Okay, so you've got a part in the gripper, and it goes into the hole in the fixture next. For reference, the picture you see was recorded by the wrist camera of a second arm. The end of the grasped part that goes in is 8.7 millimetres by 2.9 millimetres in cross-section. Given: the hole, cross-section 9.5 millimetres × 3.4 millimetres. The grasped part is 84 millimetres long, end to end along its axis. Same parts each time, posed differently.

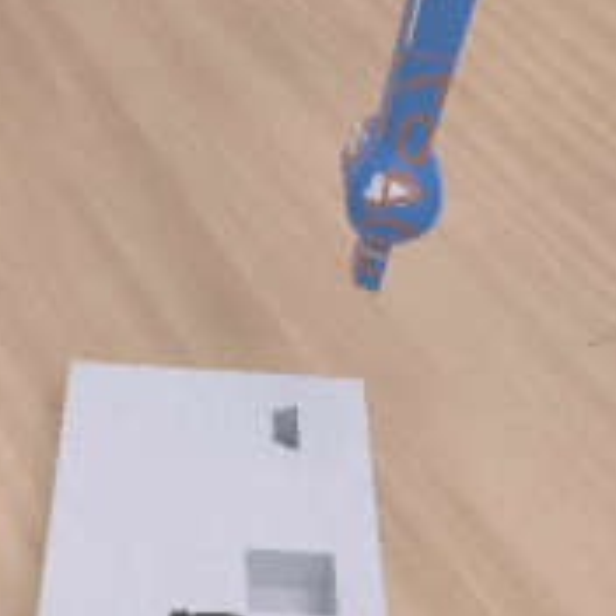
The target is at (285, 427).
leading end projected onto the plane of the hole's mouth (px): (337, 433)

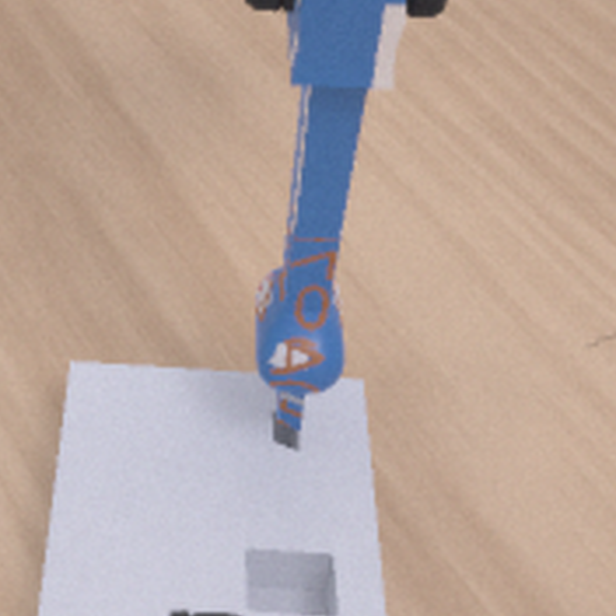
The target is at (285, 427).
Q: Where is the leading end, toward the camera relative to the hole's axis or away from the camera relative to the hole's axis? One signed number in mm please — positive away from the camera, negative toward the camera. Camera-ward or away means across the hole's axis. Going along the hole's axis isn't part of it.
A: 0
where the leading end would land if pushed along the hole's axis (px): (285, 427)

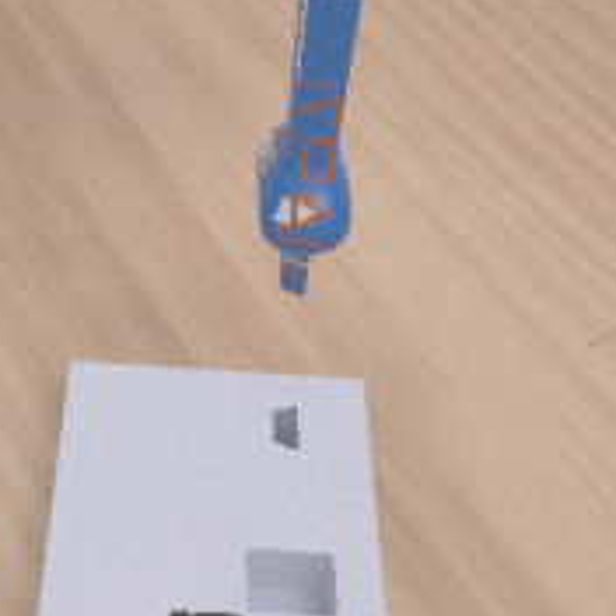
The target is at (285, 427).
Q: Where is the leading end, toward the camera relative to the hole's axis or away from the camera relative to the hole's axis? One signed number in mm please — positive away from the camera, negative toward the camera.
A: 3
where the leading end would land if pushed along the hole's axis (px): (273, 412)

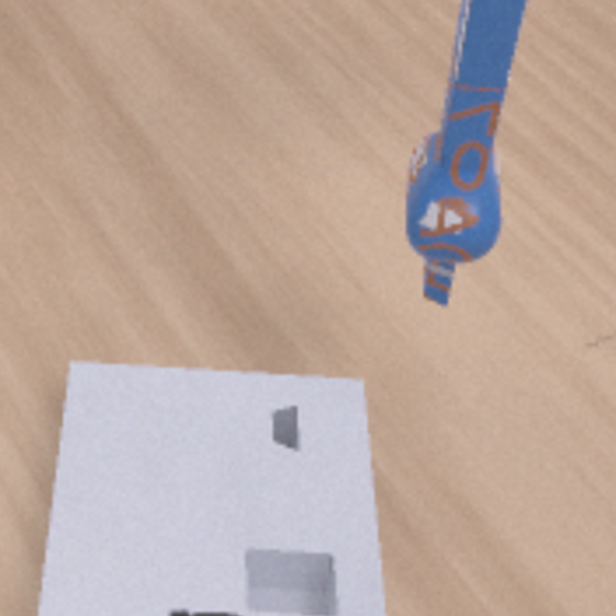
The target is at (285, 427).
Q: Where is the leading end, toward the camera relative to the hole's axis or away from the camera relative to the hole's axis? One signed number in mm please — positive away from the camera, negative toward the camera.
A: 5
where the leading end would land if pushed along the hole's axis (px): (407, 420)

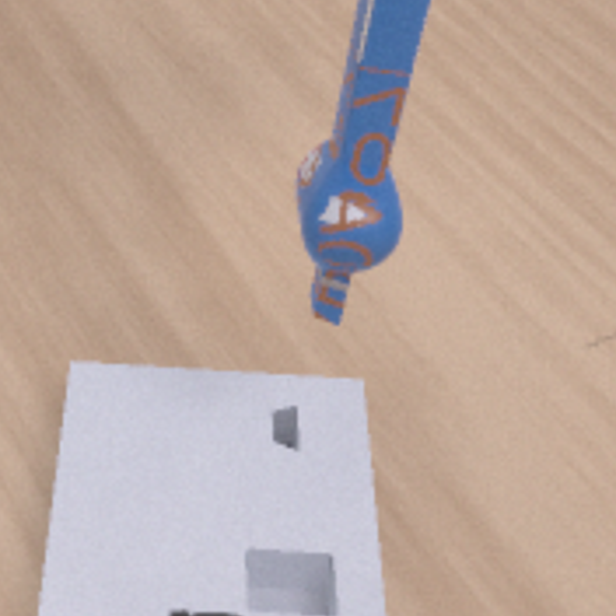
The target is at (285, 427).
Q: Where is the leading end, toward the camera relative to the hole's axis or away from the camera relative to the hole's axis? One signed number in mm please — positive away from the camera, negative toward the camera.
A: -11
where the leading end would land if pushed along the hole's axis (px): (297, 483)

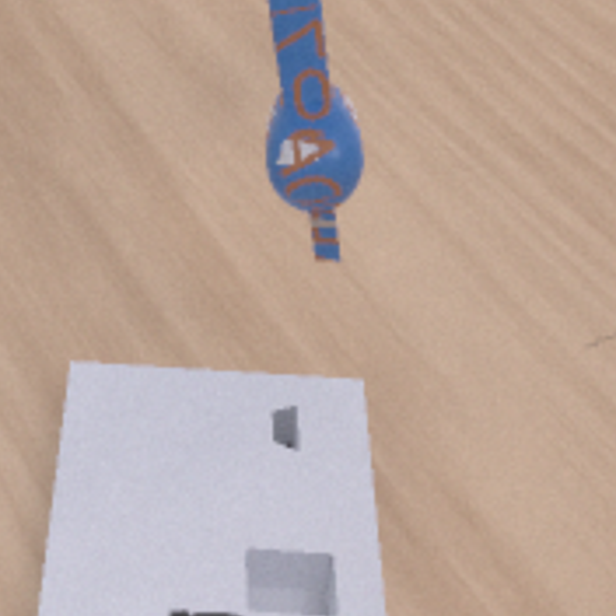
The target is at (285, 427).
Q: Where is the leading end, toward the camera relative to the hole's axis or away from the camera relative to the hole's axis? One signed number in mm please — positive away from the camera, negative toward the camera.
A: -3
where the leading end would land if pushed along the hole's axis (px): (298, 443)

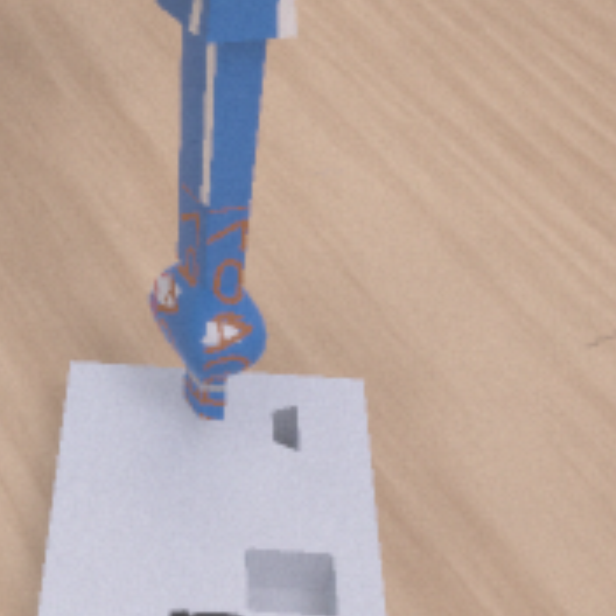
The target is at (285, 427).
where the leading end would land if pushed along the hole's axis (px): (199, 421)

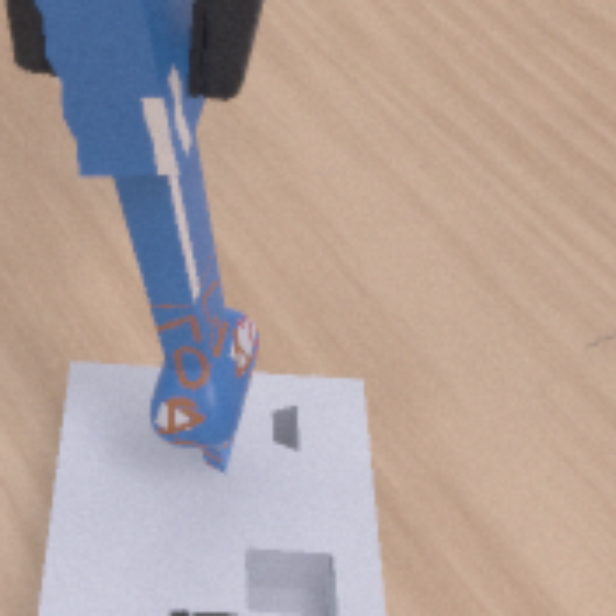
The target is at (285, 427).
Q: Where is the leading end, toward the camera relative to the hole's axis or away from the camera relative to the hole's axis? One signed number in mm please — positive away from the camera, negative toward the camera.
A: -9
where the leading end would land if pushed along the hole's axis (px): (219, 463)
